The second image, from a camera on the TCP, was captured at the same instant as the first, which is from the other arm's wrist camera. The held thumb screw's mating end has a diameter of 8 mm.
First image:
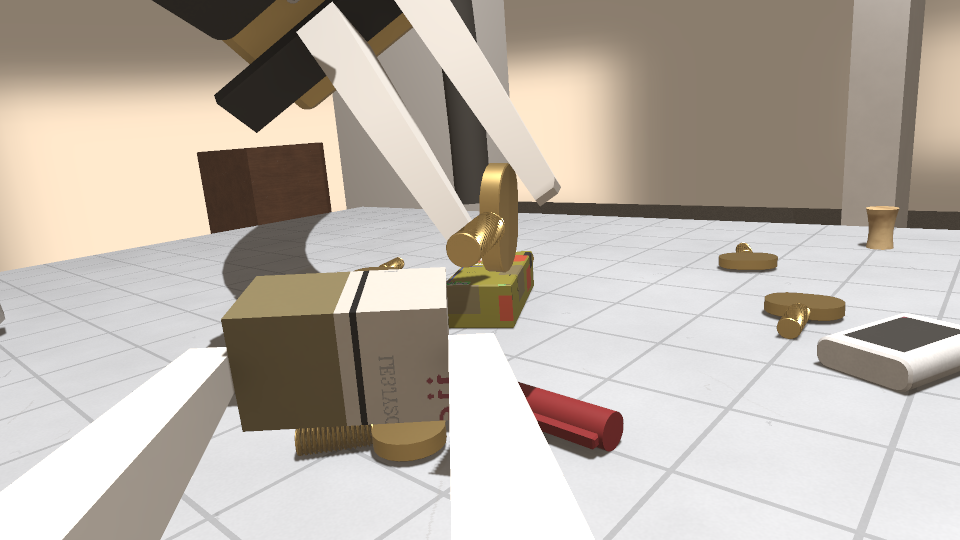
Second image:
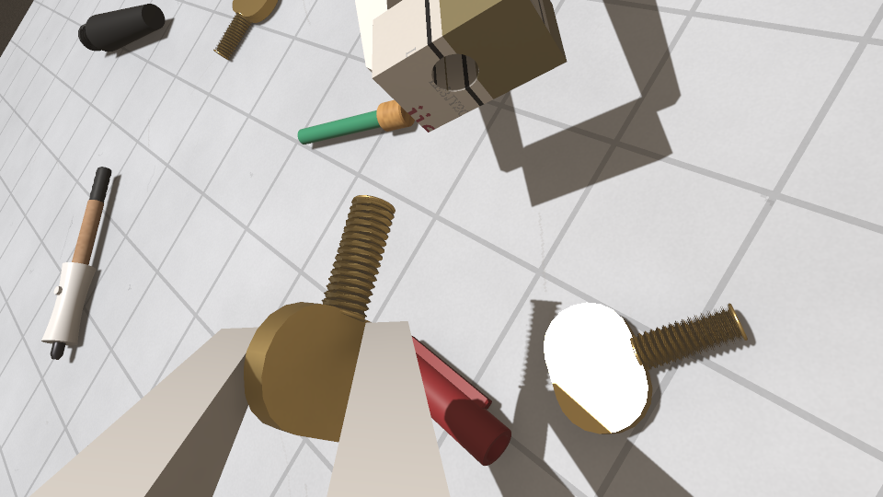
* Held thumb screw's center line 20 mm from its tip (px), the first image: (489, 227)
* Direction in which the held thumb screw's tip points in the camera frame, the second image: [0.23, -0.93, 0.30]
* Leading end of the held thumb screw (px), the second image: (374, 204)
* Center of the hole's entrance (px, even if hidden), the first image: (370, 316)
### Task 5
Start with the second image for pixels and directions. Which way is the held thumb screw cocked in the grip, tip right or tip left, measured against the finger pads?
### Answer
Right
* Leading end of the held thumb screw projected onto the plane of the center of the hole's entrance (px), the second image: (375, 103)
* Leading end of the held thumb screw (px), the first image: (462, 250)
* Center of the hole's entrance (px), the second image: (455, 73)
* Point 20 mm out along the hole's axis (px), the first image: (381, 275)
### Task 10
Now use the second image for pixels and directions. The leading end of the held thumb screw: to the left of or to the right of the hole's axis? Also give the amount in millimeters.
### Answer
15.6 mm left
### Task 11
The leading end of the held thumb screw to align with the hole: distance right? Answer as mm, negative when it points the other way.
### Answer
15.6
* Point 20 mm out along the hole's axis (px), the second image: (463, 155)
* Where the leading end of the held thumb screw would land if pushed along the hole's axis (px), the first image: (467, 295)
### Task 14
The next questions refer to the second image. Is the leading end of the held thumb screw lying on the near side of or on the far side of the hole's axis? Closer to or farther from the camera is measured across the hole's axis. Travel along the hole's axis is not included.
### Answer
Far side
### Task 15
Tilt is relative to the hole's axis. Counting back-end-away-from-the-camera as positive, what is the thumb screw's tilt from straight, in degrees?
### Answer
13 degrees
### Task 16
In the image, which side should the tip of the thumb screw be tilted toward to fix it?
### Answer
Left
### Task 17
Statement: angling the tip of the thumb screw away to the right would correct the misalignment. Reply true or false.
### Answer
false
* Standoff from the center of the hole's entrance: 24.4 mm
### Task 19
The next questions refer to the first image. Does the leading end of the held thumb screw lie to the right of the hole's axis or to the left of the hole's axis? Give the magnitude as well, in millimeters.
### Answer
16.2 mm right
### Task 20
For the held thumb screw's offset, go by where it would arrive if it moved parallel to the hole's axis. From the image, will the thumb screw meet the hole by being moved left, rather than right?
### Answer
Yes
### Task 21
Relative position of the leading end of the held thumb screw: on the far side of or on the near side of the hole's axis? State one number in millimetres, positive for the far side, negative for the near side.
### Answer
-5.5
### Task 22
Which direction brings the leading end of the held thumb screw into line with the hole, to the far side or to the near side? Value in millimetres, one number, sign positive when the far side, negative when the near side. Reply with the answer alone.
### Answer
5.5
